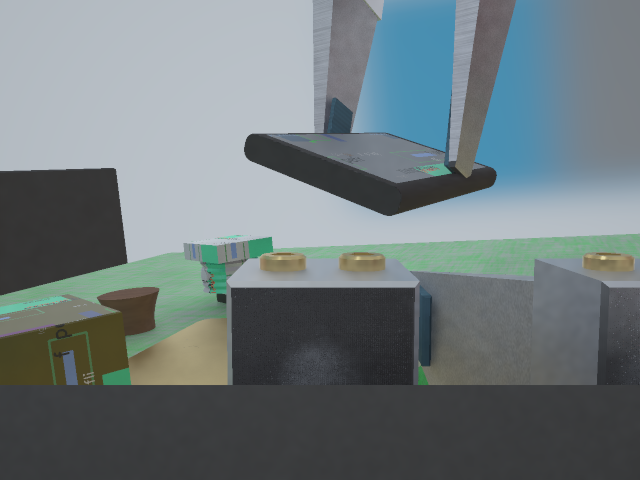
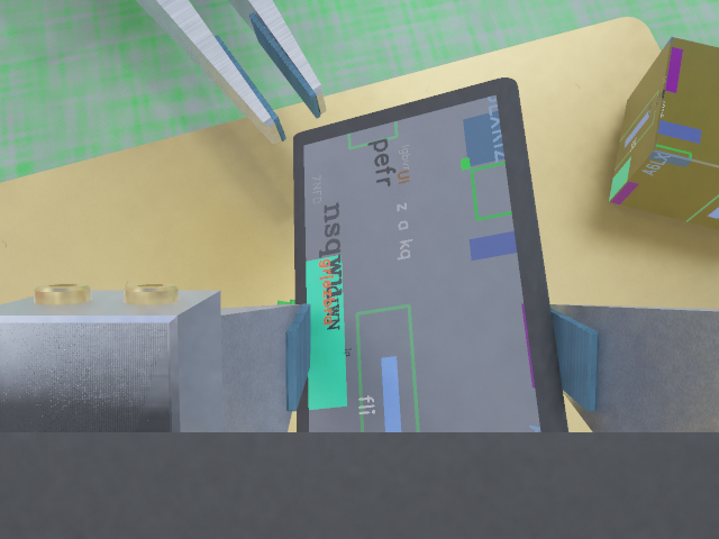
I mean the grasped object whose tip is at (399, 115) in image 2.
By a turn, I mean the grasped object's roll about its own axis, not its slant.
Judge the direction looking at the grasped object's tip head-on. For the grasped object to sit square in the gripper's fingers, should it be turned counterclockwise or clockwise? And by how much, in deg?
counterclockwise, 23 deg
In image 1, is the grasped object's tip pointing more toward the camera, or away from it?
toward
